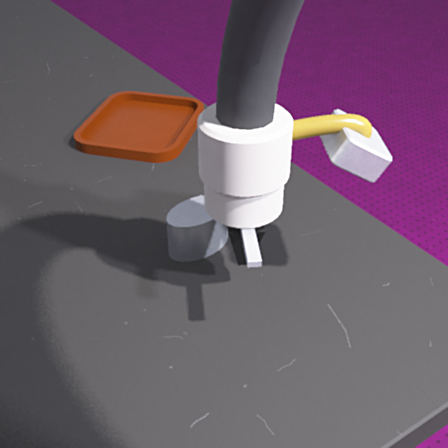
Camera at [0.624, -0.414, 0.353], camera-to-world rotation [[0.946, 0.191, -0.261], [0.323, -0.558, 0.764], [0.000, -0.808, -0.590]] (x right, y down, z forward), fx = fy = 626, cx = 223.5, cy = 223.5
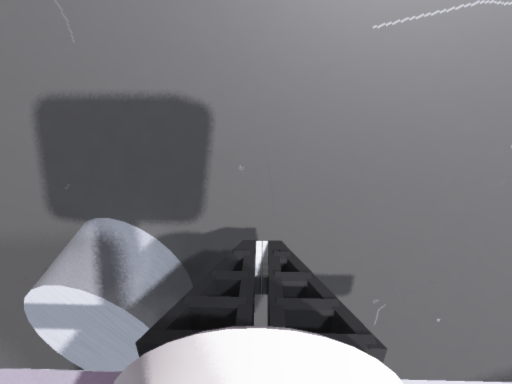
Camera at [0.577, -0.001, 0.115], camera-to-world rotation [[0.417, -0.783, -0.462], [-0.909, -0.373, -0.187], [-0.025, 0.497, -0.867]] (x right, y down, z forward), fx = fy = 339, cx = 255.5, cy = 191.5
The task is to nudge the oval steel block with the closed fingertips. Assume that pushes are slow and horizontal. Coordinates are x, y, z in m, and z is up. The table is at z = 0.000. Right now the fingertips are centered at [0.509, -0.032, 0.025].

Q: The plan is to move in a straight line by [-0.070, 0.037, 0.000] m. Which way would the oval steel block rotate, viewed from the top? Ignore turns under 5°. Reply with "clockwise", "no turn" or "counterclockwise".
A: clockwise

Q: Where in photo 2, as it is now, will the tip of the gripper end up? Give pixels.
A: [110, 338]

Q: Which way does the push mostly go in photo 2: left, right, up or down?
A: left

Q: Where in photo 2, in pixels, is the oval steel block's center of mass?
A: [123, 301]

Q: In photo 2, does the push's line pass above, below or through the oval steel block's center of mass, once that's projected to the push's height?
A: Below it
